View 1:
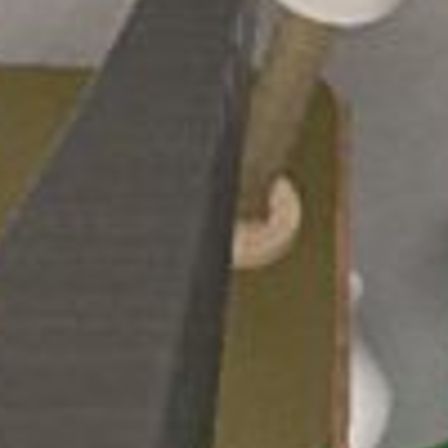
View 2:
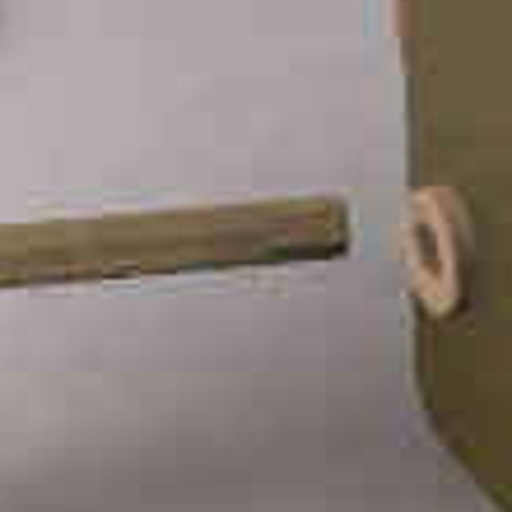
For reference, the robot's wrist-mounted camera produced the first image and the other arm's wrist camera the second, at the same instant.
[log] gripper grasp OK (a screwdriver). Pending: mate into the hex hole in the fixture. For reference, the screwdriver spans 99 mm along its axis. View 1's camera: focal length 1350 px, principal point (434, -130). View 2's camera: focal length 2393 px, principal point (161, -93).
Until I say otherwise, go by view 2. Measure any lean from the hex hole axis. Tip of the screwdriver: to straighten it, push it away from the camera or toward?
Away
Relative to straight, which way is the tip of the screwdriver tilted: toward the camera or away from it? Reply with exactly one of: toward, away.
toward
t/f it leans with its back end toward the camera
false
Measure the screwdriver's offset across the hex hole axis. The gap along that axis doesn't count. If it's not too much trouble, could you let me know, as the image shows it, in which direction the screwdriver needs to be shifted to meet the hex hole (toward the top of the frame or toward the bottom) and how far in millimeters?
Toward the bottom of the frame, 5.8 mm
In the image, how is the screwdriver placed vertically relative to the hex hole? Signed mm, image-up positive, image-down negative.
+5.8 mm
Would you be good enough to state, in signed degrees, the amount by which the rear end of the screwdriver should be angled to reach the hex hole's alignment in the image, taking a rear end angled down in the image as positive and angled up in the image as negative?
+7°
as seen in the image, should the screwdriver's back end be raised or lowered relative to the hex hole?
it should be lowered.
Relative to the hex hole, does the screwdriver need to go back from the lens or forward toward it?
Back from the lens, 3.4 mm.
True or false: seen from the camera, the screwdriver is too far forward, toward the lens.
True
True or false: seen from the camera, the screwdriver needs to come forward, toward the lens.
False
